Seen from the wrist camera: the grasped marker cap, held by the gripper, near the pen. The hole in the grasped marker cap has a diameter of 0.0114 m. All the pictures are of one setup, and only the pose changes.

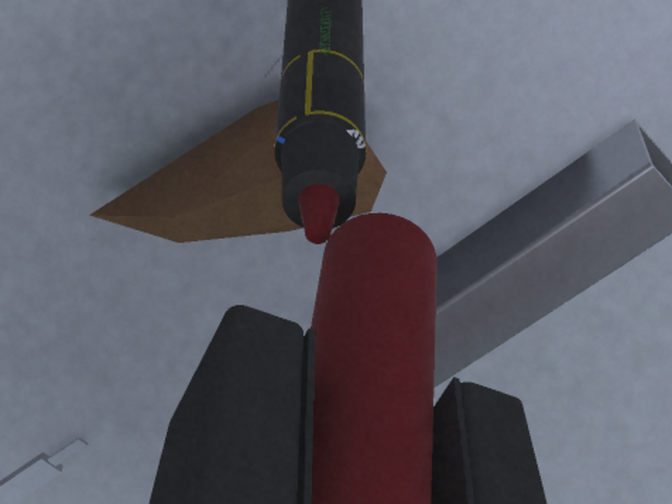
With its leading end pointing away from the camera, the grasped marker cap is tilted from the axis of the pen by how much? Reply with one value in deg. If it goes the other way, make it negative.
4.5

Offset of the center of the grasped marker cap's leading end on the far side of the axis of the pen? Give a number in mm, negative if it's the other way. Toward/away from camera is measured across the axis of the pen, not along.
3.6

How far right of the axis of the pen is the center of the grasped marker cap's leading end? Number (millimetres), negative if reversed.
8.0
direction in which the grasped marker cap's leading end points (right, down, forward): [0.03, -0.54, 0.84]
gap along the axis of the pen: 0.9 mm

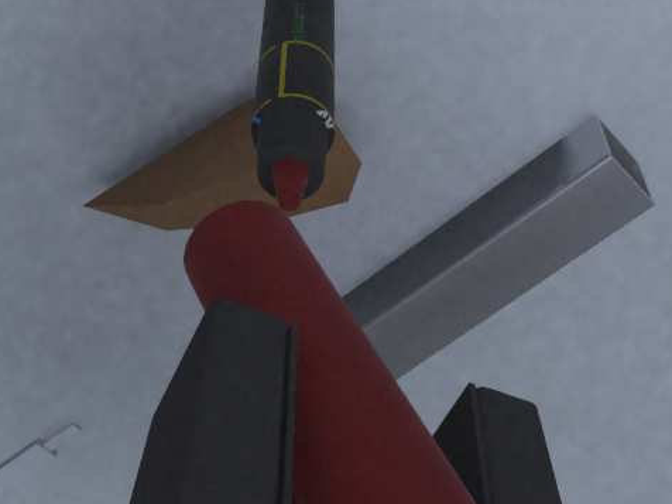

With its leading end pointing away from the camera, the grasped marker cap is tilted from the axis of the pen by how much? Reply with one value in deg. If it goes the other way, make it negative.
4.7

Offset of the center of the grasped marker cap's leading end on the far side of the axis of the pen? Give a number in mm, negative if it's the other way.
-5.0

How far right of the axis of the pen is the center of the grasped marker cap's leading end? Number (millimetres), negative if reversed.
-5.9
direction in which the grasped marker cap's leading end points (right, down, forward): [-0.41, -0.52, 0.75]
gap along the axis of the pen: 19.4 mm

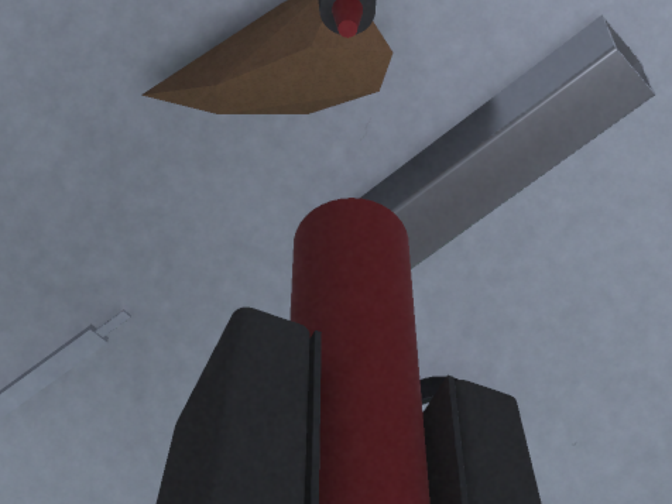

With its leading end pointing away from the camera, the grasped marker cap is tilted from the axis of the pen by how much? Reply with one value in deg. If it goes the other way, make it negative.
0.0

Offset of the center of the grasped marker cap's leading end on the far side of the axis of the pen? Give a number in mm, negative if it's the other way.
0.0

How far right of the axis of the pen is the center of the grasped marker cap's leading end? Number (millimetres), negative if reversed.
0.0
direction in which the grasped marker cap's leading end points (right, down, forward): [-0.06, -0.60, 0.80]
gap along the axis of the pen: 62.1 mm
